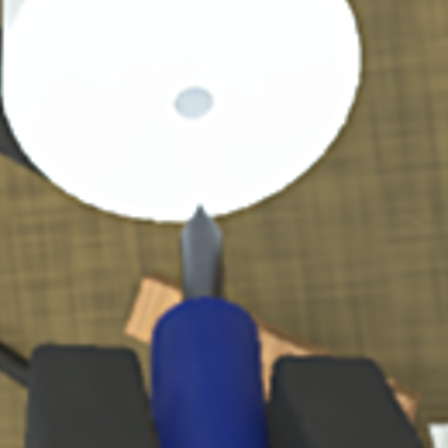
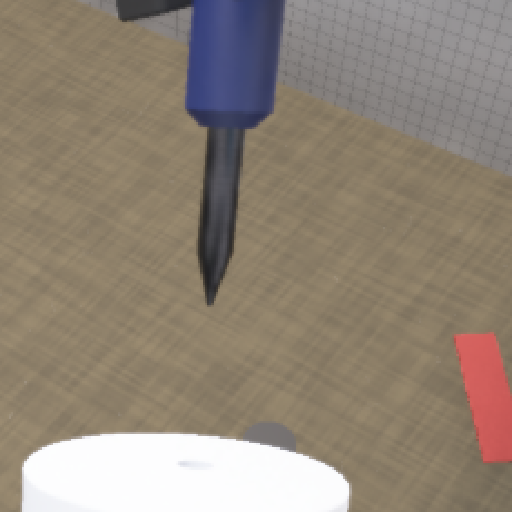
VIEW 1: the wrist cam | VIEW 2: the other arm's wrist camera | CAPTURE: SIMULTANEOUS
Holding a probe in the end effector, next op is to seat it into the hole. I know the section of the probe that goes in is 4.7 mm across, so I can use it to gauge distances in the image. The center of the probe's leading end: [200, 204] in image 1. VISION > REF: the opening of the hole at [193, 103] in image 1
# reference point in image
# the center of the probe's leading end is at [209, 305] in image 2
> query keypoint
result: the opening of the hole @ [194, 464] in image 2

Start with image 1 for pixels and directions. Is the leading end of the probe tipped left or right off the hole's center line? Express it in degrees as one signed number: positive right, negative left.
4
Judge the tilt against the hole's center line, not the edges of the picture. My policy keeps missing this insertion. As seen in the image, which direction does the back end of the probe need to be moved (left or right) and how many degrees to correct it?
Right, 4 degrees
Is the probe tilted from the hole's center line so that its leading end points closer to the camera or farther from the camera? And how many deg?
Farther, 4°
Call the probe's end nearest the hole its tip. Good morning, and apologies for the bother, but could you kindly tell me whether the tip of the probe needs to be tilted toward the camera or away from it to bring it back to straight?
Toward
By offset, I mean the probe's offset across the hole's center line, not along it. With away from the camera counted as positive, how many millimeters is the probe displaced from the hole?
-1 mm
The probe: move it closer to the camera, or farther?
Farther
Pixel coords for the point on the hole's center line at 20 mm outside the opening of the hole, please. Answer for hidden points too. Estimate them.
[210, 198]
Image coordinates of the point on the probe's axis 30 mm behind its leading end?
[206, 376]
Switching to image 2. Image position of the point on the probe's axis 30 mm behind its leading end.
[233, 62]
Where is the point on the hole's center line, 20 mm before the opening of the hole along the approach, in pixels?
[205, 321]
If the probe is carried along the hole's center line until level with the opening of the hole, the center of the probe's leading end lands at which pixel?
[196, 468]
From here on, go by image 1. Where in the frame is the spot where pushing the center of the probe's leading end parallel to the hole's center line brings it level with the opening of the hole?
[181, 97]
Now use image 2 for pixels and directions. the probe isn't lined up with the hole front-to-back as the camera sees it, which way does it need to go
back, away from the camera
